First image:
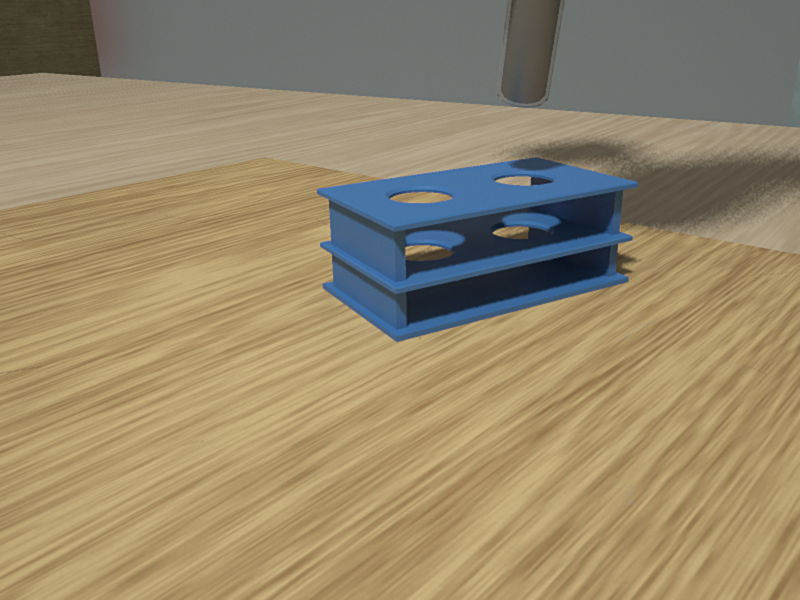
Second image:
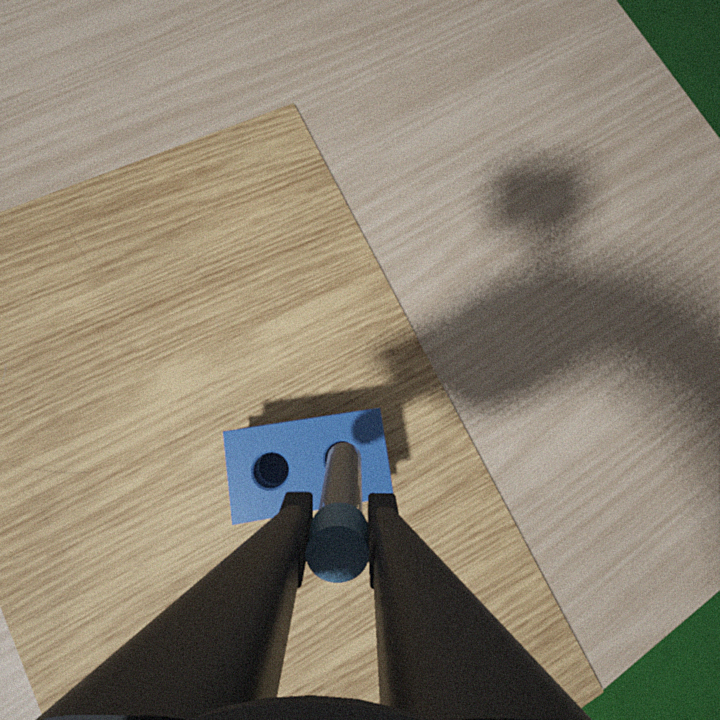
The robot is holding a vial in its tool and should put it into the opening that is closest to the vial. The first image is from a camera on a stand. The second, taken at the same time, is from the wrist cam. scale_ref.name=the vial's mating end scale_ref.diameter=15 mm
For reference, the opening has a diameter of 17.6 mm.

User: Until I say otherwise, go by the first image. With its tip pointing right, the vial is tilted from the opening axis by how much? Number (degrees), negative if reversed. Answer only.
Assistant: -5
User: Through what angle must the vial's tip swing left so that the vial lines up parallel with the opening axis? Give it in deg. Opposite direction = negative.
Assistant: -5
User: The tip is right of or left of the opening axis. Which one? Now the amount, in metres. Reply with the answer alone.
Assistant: left, 0.0015 m
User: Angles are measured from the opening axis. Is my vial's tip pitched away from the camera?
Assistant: Yes.
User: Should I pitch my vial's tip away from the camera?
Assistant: No.
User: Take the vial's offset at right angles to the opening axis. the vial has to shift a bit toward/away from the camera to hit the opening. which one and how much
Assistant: toward, 2.6 mm
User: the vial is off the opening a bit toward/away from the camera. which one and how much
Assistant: away, 2.6 mm
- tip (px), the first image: (522, 97)
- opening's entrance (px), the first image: (524, 177)
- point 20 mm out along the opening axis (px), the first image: (527, 108)
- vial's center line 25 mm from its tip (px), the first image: (534, 9)
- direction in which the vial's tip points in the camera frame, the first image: [-0.03, 0.76, 0.65]
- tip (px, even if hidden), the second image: (344, 457)
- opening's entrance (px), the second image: (342, 458)
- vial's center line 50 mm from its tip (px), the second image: (339, 522)
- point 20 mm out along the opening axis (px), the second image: (344, 463)
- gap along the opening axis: 0.0228 m
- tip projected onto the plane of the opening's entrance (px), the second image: (342, 452)
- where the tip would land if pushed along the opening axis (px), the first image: (519, 175)
